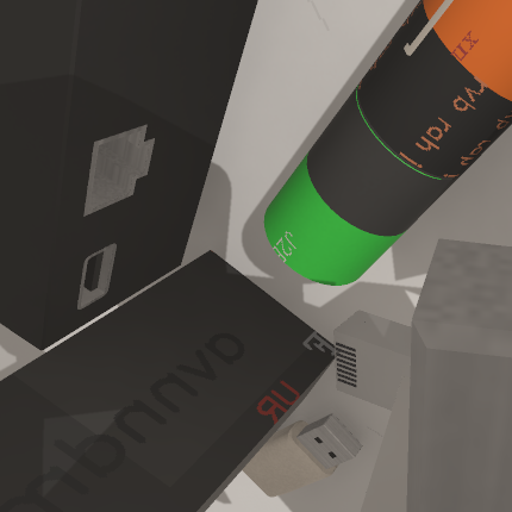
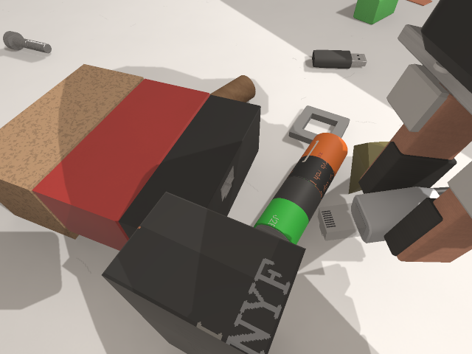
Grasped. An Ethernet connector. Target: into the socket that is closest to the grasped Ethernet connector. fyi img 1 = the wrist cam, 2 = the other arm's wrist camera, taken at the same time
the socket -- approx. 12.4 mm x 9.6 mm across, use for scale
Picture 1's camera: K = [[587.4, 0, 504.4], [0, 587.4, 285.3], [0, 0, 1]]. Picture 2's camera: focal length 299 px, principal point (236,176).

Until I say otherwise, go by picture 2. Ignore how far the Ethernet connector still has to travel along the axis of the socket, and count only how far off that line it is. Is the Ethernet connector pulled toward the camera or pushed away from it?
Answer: pulled
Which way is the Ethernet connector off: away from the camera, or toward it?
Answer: toward
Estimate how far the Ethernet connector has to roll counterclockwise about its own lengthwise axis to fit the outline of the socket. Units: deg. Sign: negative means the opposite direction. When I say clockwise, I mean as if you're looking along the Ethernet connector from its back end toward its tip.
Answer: +1
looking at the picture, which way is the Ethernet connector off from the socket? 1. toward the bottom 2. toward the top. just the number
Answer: 1
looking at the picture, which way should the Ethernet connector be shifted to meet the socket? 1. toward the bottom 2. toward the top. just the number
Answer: 2
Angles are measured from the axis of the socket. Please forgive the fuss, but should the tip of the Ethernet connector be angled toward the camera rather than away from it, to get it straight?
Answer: No
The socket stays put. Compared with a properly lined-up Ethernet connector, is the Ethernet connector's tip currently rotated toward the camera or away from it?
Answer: The tip is rotated 11° toward the camera.
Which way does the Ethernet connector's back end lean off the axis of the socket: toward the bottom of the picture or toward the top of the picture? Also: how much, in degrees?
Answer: 25° up
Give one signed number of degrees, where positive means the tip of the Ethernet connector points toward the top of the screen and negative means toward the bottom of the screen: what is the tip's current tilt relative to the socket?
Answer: -25
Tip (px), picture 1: (346,349)
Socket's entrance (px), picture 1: (115,170)
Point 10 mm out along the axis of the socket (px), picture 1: (172,210)
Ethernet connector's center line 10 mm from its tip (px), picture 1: (401,369)
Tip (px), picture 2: (321,224)
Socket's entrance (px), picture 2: (227,183)
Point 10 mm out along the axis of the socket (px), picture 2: (249,189)
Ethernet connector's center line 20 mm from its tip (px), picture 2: (372,217)
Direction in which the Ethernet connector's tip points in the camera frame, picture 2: [-0.99, 0.14, 0.03]
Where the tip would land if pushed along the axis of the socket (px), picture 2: (223,193)
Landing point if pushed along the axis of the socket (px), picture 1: (119,190)
